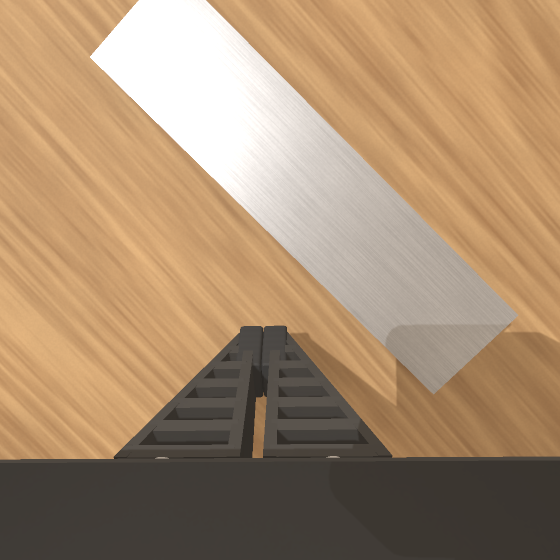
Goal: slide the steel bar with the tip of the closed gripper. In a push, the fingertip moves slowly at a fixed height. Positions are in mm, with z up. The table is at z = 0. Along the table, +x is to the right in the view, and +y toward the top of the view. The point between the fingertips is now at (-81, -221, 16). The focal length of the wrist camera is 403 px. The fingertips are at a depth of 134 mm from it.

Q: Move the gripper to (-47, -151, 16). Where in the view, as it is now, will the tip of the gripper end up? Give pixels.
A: (370, 125)

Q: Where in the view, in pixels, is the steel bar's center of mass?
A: (306, 192)

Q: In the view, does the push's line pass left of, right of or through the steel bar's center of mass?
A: Right of it

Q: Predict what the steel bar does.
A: It slides, and turns counterclockwise by about 40° (seen from above).
